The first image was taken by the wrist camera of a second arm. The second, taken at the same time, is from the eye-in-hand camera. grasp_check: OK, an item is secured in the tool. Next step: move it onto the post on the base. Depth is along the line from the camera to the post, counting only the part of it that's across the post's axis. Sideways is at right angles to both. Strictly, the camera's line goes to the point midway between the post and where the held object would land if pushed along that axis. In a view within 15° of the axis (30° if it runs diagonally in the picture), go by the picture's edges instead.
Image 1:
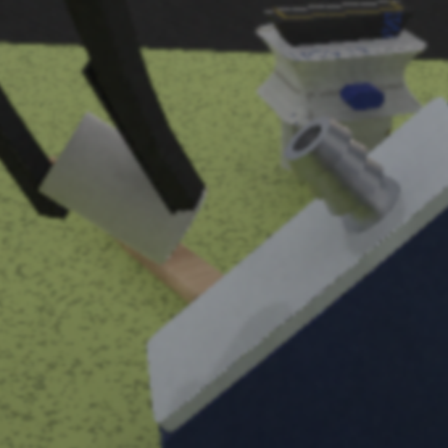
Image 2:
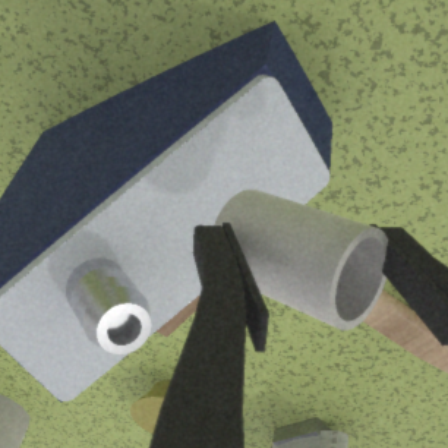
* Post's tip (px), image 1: (307,138)
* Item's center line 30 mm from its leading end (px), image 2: (356,277)
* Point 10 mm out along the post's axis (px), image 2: (139,351)
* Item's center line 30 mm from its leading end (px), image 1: (67,153)
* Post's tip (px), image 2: (124,329)
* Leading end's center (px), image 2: (242,234)
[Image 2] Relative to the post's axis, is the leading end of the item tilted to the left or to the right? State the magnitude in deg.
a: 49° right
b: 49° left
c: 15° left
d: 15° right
c
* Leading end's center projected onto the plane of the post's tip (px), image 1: (195,237)
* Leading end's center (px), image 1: (183,226)
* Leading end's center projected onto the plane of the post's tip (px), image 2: (234,228)
